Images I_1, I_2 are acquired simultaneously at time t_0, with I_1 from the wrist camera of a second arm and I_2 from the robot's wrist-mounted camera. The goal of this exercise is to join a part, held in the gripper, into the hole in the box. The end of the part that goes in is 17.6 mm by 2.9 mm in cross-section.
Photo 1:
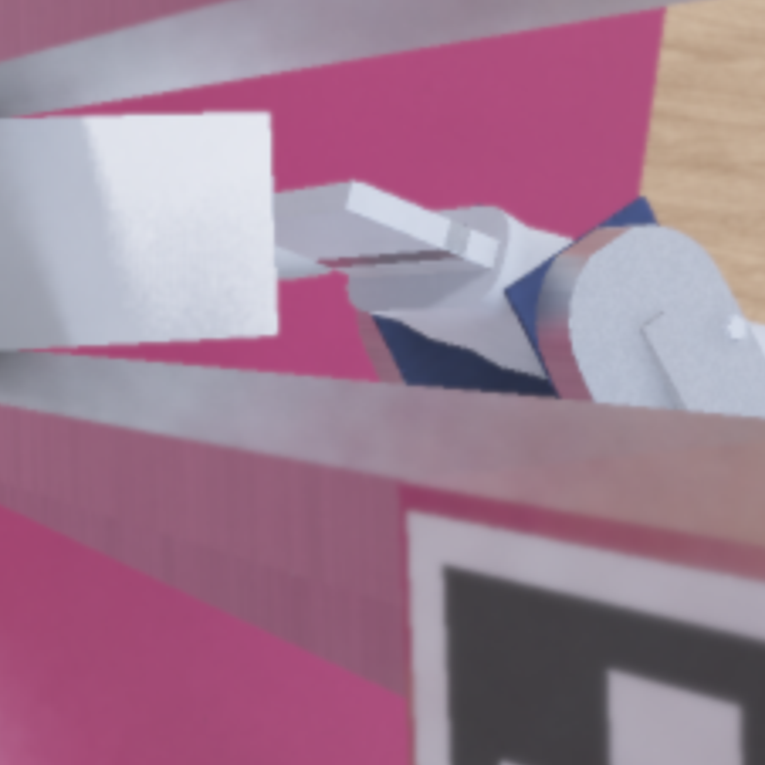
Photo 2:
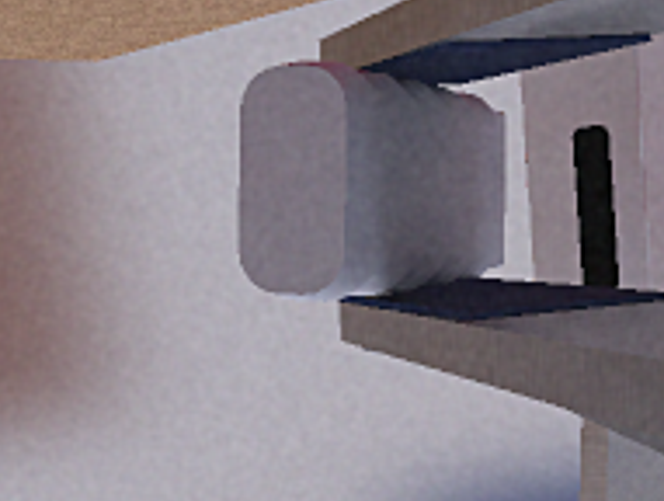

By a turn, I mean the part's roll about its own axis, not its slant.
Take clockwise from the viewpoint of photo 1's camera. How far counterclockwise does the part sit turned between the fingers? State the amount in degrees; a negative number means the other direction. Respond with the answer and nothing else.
4.3
